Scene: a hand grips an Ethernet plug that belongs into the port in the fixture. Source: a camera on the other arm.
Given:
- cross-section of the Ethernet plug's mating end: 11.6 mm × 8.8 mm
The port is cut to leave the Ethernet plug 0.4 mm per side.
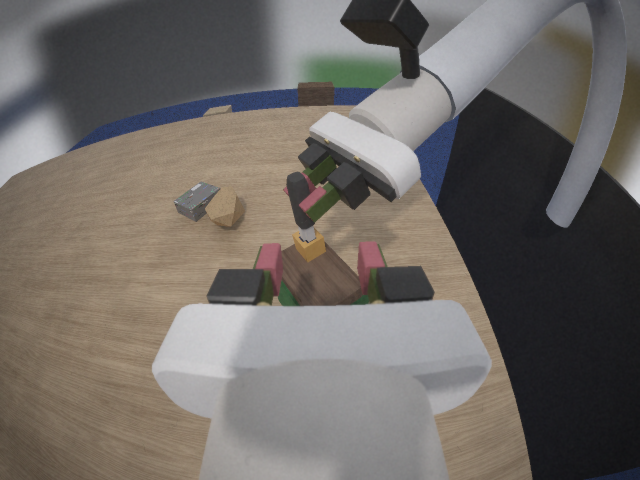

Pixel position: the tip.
[308, 236]
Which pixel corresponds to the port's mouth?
[307, 235]
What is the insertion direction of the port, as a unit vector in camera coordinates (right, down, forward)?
[0.11, 0.66, 0.74]
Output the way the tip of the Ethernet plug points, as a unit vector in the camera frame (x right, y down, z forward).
[0.11, 0.66, 0.74]
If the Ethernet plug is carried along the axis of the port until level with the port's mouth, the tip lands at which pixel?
[308, 236]
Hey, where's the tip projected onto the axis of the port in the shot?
[307, 235]
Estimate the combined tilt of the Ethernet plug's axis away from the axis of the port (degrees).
0
